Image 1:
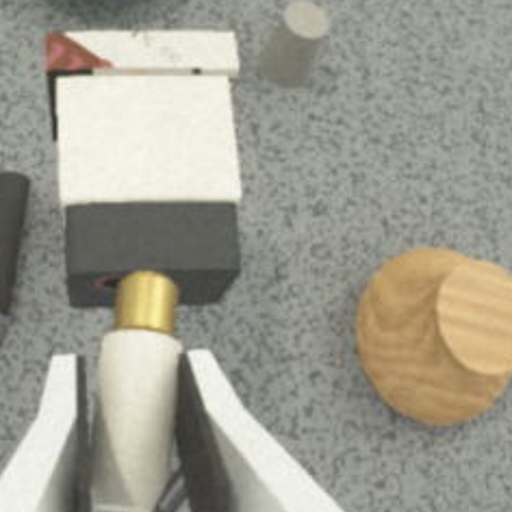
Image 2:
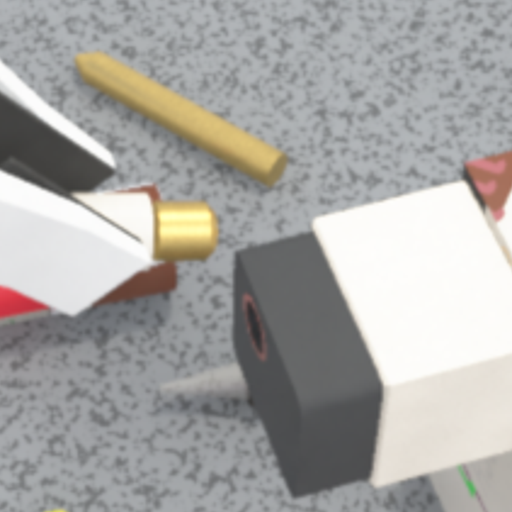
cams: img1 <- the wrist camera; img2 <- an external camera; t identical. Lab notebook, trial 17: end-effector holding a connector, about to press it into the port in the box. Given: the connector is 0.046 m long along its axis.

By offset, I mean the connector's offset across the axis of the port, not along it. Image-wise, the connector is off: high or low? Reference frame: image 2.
High
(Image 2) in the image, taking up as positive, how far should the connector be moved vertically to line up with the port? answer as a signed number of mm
-22.0 mm
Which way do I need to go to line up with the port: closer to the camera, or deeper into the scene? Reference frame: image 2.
Deeper into the scene.
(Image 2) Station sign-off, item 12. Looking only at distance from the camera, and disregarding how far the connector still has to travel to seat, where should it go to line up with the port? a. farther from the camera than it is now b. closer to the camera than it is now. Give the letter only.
a
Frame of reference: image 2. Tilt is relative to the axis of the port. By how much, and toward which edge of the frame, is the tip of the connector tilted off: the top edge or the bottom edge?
13° toward the bottom edge
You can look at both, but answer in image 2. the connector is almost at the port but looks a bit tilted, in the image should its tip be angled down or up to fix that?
its tip should be angled up.
